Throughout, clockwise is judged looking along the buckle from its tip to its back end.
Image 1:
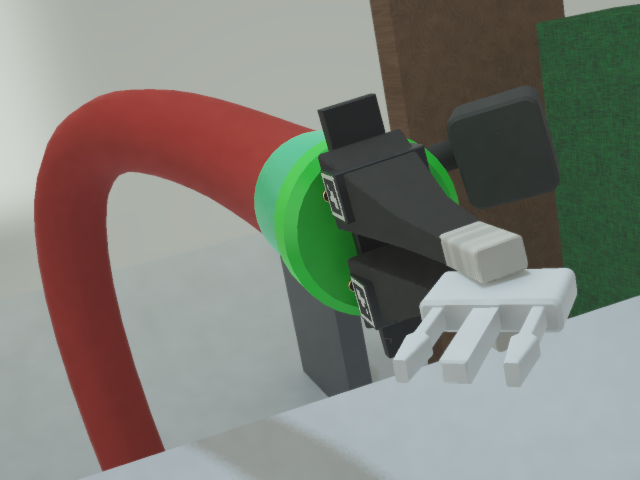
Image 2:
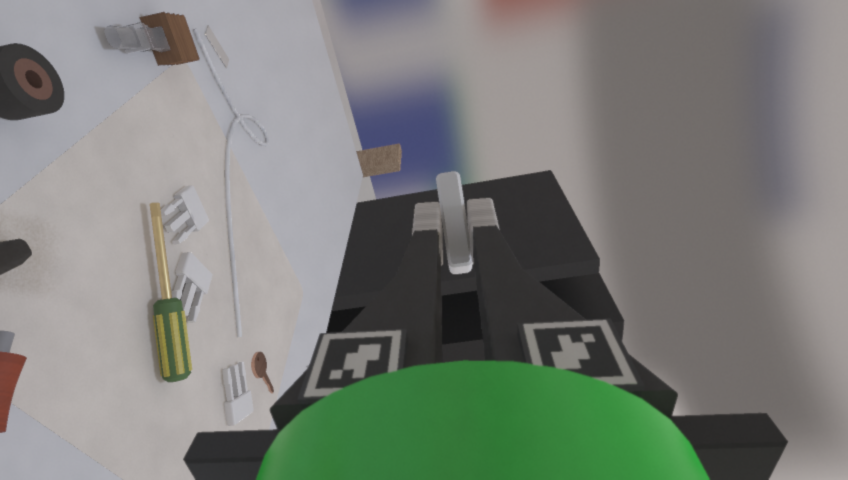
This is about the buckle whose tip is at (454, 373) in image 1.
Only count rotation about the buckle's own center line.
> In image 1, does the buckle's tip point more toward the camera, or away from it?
Toward
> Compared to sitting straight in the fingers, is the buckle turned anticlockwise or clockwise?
Clockwise
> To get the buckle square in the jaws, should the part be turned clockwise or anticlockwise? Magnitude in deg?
Anticlockwise, 5 deg
